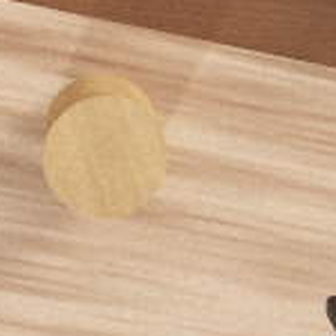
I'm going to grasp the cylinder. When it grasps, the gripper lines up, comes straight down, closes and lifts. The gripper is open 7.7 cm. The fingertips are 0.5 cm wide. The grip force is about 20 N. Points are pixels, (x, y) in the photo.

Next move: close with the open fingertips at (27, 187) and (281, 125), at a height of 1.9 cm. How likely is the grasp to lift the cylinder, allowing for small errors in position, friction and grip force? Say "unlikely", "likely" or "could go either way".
could go either way
